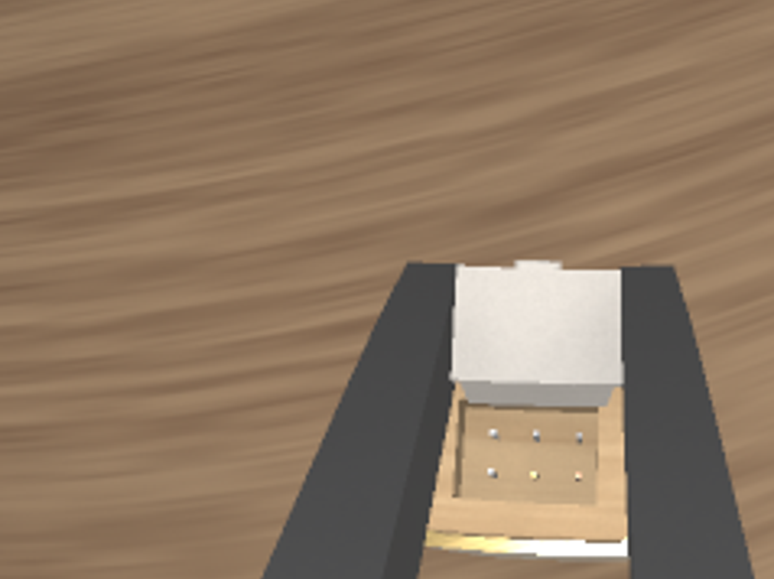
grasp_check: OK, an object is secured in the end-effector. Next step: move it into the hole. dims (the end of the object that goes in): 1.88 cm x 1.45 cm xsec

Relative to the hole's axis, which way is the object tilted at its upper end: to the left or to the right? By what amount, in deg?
2° right
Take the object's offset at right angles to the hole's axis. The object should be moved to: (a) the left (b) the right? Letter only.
a
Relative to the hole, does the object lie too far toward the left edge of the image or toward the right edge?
It lies too far toward the right edge.
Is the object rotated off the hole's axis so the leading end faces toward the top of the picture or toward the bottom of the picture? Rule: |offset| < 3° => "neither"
neither
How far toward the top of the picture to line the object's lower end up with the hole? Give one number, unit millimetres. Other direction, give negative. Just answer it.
-13.9
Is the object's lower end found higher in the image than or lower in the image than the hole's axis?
Higher
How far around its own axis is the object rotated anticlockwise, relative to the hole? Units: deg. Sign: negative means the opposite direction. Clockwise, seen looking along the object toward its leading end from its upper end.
2
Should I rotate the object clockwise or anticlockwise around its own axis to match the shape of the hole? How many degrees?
2° clockwise
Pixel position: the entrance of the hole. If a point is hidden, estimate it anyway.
(526, 452)
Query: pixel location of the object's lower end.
(538, 357)
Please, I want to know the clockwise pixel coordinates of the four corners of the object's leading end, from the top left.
(473, 308), (605, 311), (606, 406), (469, 403)
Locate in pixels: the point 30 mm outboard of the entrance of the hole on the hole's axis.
(511, 422)
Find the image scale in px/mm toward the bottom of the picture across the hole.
6.7
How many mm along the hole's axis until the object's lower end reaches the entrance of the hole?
Can't tell exactly when looking along the axis: probably 0 to 6 mm. A look from the side would help.
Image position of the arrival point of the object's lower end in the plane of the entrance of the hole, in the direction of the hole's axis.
(539, 360)
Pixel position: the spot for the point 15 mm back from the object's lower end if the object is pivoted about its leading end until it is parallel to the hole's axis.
(533, 334)
